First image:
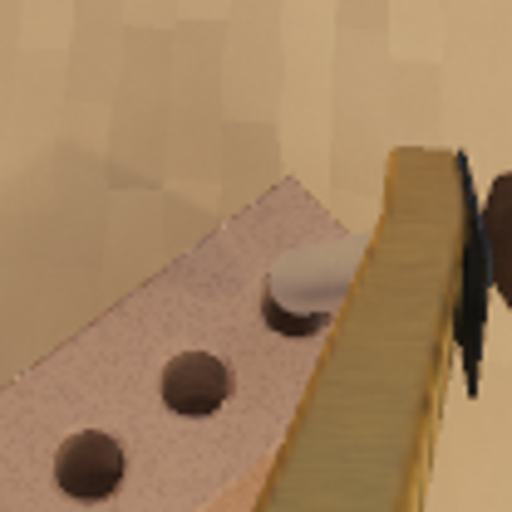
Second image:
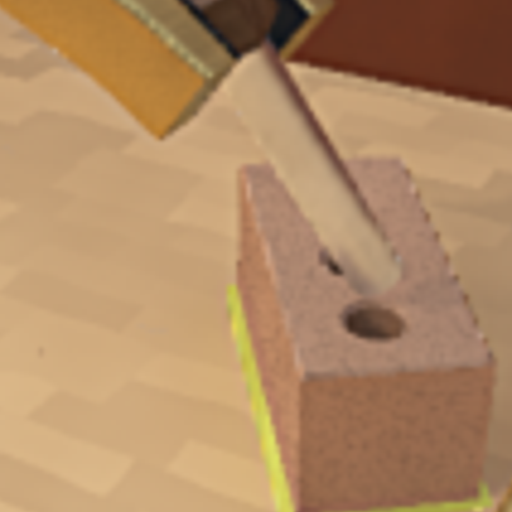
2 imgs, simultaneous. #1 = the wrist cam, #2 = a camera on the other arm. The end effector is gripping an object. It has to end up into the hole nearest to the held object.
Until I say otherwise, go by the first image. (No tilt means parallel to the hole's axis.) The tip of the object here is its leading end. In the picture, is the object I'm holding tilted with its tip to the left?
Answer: Yes
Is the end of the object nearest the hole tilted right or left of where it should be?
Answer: left
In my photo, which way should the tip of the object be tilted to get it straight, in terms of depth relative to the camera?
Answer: Toward the camera
